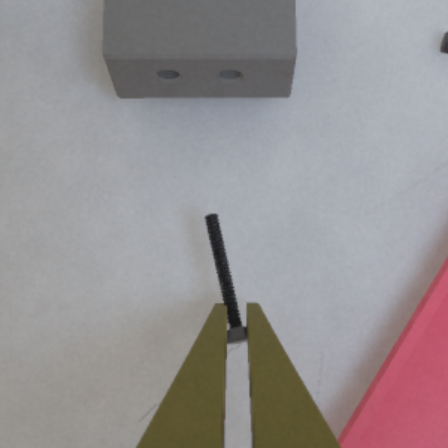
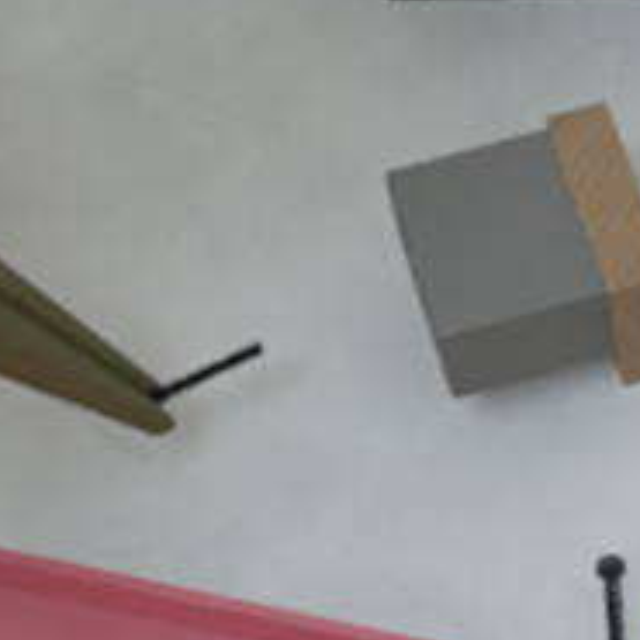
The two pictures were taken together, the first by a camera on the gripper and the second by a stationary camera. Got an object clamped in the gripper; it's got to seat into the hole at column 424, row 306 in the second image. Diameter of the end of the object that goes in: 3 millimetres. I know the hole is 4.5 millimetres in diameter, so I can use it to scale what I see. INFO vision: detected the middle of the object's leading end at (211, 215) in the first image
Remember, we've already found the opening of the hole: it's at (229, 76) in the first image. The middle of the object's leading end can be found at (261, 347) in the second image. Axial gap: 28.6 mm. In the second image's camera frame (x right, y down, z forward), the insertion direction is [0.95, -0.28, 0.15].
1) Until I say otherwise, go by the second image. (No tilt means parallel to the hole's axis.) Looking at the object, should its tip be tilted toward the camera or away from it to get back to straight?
toward

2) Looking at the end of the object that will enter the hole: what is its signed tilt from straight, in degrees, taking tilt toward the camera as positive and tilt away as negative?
-7.0°

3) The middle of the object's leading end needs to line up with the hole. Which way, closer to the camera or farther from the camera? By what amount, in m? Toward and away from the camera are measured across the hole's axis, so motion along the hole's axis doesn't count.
0.0057 m closer

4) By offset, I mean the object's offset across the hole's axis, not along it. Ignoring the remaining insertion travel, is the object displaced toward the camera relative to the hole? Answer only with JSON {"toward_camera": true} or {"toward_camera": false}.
{"toward_camera": false}

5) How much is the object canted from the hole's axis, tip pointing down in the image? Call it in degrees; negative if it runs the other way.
-9.7

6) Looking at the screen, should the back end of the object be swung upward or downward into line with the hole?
upward
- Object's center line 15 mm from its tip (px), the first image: (226, 285)
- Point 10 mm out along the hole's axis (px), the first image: (230, 121)
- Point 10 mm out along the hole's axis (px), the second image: (368, 322)
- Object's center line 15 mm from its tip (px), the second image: (182, 384)
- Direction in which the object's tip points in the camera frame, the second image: [0.86, -0.44, 0.25]
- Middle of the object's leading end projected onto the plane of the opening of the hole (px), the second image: (422, 302)
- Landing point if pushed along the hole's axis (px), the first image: (210, 85)

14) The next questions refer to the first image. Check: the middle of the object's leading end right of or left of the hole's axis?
Left
